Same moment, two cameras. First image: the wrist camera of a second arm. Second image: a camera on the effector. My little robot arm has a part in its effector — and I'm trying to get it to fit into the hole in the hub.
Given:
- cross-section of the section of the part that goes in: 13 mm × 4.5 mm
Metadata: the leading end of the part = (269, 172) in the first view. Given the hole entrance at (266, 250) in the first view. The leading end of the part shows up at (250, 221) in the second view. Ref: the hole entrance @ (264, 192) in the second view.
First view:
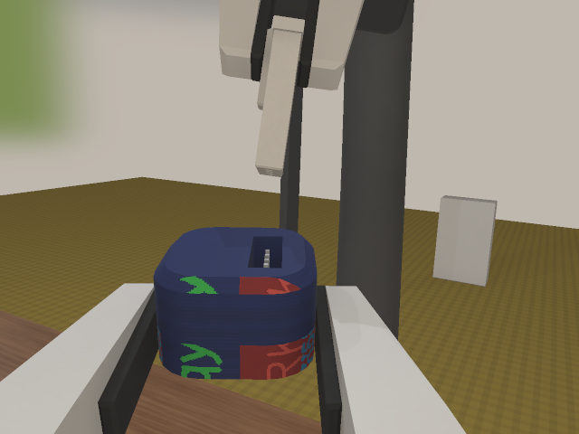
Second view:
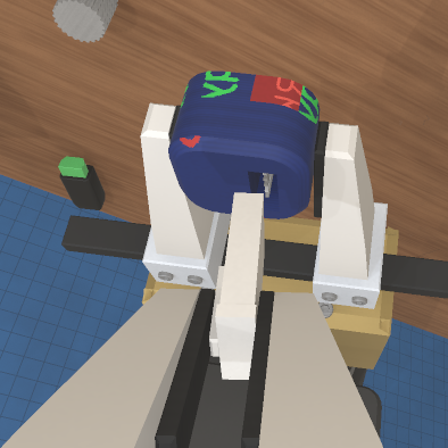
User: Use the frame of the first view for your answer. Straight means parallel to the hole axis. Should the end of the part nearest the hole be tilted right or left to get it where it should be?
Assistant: right

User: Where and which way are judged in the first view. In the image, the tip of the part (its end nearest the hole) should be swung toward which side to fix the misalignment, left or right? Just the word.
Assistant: right

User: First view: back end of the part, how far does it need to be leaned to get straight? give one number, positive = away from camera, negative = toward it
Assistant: -18°

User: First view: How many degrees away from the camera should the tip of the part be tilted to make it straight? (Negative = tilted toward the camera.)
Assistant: 18°

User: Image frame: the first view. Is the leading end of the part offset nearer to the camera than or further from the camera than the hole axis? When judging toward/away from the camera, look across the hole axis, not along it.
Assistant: further

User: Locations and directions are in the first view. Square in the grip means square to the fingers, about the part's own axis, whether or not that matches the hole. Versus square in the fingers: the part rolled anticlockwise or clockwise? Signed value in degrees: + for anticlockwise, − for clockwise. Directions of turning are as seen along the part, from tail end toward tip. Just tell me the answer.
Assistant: 0
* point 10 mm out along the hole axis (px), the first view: (266, 191)
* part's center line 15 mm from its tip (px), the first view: (281, 87)
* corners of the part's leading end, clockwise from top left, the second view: (234, 191), (263, 192), (264, 249), (238, 249)
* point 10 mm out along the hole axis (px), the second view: (255, 241)
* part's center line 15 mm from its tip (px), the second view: (243, 294)
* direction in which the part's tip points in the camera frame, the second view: [0.00, -0.69, 0.72]
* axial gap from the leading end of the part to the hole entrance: 11.0 mm
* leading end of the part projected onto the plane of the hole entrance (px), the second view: (261, 165)
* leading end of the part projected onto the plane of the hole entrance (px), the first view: (269, 231)

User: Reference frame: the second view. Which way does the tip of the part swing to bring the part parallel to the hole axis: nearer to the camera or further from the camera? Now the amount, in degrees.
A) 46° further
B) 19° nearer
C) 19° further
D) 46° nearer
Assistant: B

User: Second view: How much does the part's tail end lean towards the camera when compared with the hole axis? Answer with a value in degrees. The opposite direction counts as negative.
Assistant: +19
